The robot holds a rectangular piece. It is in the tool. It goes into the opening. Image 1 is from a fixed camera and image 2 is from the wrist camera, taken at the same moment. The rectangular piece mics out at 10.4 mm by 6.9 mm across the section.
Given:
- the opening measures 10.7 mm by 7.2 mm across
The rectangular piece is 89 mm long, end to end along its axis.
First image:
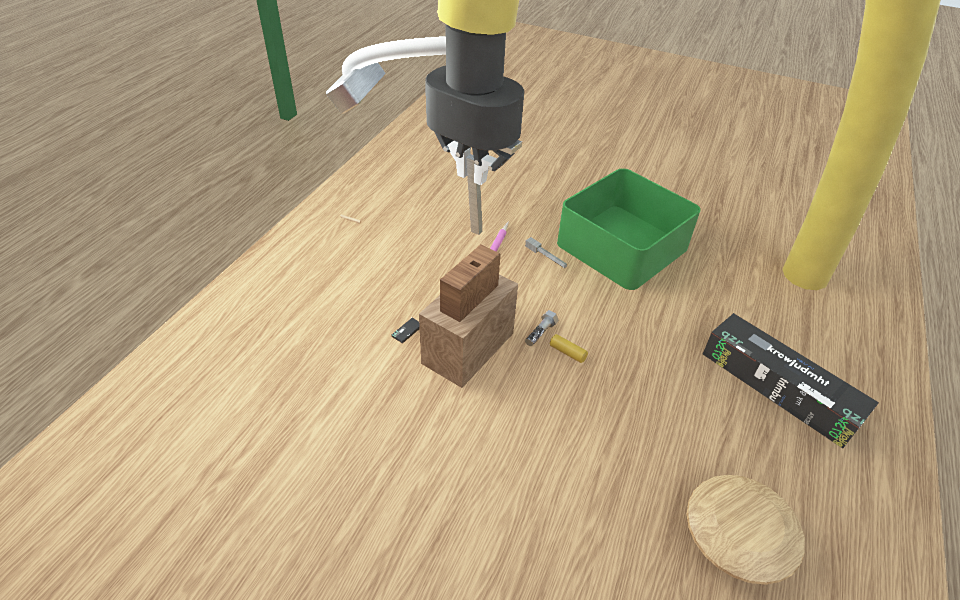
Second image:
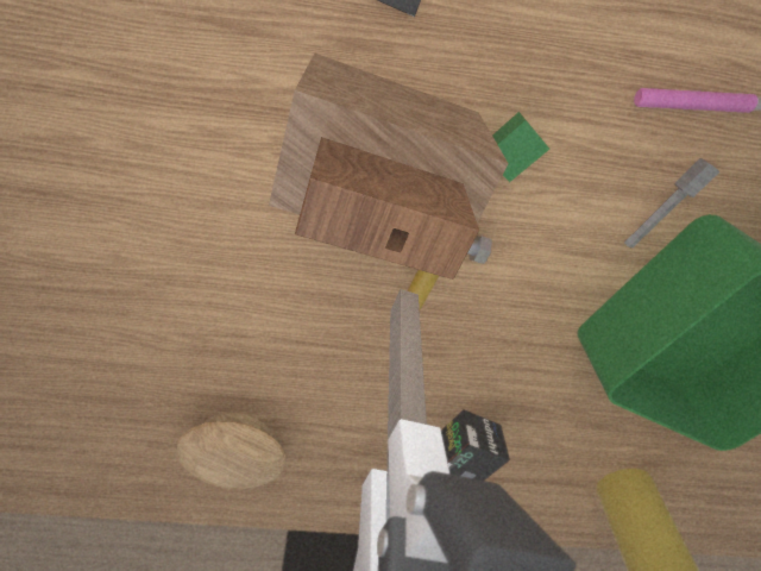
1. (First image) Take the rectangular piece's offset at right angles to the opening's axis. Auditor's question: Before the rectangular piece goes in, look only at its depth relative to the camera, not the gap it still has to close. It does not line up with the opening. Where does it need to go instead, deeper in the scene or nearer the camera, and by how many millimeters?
Nearer the camera, 1 mm
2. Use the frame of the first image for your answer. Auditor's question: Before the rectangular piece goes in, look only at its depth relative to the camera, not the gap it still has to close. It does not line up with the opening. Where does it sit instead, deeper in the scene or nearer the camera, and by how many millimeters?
Deeper in the scene, 1 mm
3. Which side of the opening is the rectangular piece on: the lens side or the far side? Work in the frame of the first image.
the far side
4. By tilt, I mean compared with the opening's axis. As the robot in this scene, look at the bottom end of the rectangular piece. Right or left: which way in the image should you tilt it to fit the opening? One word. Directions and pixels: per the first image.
left
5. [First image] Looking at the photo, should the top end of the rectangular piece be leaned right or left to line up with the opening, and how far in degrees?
Right, 4°
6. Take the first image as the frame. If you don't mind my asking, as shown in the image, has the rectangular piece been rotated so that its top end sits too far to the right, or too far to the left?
Its top end sits 4° too far to the left.
